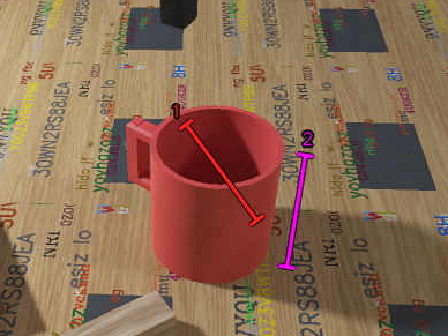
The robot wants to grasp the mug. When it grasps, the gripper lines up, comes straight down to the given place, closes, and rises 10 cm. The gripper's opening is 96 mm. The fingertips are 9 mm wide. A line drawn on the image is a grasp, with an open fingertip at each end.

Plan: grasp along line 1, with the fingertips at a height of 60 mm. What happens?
It's held firmly, and lifts cleanly.
